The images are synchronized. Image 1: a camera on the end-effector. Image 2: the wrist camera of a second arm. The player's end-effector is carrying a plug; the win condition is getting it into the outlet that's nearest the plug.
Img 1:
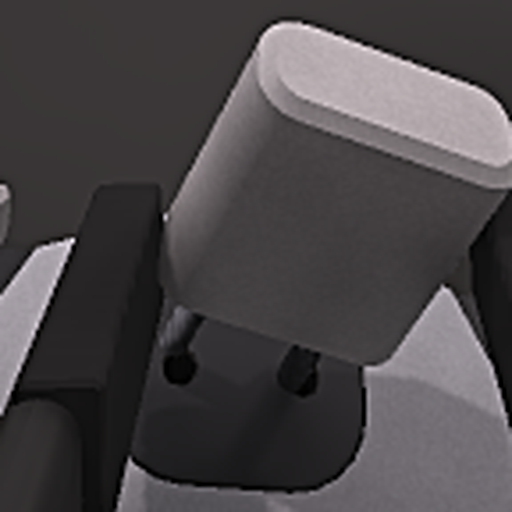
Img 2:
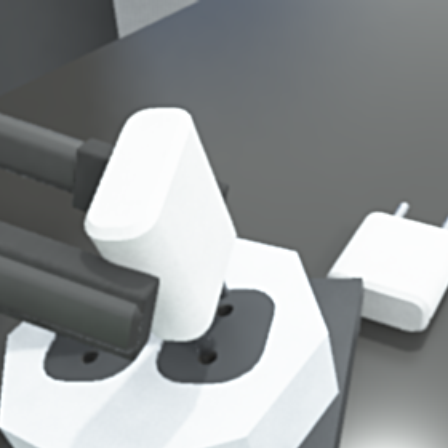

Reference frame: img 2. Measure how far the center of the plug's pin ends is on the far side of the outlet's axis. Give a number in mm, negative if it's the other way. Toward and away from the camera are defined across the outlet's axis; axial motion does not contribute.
1.9
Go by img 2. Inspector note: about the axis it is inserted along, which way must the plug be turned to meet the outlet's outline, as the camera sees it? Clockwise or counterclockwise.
counterclockwise
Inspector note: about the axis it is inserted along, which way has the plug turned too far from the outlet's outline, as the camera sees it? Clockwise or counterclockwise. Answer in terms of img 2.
clockwise
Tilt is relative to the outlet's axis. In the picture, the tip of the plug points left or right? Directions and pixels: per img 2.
right
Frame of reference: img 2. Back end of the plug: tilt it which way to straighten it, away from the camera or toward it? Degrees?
Away from the camera, 11.5°
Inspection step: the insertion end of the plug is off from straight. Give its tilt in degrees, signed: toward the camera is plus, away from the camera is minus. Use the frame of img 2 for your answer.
-11.5°
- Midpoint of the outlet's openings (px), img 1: (241, 372)
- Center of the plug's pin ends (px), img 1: (231, 361)
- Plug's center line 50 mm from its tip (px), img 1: (369, 137)
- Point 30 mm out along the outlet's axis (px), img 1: (275, 238)
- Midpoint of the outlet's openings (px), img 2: (216, 333)
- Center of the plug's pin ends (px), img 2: (214, 321)
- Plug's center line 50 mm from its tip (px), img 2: (150, 193)
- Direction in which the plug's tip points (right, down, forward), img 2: [0.28, 0.50, 0.82]
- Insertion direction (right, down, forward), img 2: [0.23, 0.67, 0.70]
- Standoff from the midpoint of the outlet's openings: 2.6 mm
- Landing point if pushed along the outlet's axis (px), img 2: (217, 328)
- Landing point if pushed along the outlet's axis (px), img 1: (228, 372)
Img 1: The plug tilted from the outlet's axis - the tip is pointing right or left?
Left
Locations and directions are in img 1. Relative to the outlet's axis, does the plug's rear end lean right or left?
Right
